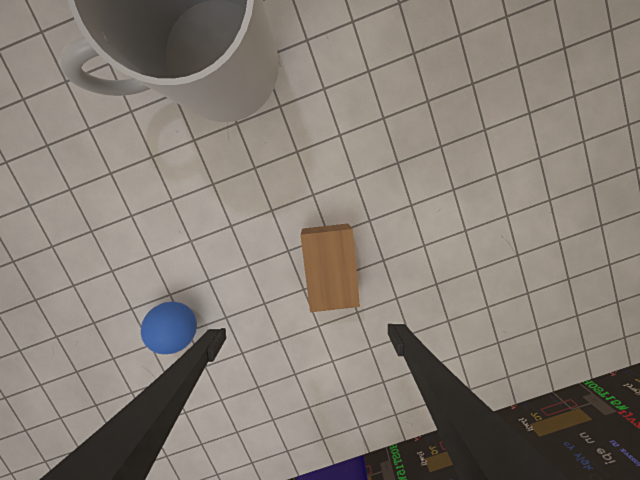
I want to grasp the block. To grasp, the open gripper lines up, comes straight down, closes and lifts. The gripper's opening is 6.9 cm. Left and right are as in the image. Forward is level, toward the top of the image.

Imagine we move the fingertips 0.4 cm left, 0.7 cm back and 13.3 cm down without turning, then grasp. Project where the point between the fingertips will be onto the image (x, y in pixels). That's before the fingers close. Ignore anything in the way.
(305, 265)

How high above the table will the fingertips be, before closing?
1.3 cm

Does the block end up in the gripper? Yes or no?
No
